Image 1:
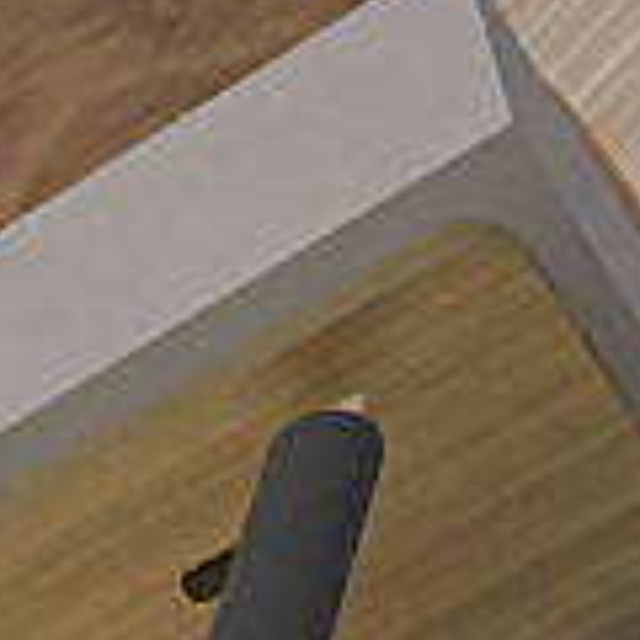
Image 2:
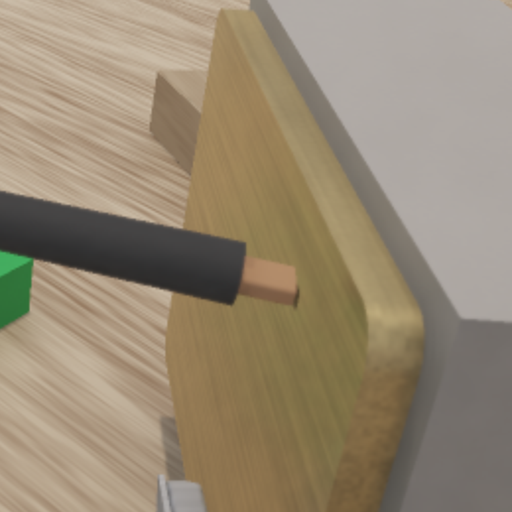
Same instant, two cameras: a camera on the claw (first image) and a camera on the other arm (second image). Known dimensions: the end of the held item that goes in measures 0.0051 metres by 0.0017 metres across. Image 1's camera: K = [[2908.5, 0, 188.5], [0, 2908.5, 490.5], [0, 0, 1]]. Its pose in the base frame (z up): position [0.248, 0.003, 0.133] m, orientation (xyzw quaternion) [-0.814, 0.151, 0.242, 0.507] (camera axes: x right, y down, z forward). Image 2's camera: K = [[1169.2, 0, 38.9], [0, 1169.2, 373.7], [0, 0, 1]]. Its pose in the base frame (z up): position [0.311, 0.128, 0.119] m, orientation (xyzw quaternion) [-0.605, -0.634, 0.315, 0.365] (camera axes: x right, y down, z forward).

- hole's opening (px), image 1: (226, 570)
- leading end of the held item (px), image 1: (336, 418)
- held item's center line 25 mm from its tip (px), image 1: (273, 626)
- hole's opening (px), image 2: (292, 289)
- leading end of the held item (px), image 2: (293, 286)
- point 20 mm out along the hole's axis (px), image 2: (98, 275)
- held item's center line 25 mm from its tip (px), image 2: (26, 226)
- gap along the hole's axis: 3 mm
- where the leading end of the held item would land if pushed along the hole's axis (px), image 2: (329, 288)
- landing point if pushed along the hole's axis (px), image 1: (333, 394)

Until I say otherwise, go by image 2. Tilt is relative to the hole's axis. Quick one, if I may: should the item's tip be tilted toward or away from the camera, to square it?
Away

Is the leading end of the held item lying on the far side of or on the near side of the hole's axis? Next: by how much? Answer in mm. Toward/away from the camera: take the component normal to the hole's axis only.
near side, 13 mm

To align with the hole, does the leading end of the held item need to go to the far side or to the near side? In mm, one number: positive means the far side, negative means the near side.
13

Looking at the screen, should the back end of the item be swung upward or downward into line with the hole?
downward

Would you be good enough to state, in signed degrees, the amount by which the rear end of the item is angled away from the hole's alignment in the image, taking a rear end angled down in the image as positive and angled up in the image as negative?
-8°

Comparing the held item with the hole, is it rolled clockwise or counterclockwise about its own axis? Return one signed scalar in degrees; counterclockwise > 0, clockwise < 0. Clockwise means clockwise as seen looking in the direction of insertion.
-3

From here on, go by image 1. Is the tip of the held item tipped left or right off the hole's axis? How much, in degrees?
right, 10 deg

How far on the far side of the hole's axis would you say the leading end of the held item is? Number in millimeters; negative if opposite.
-11

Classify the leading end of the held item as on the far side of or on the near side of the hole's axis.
near side
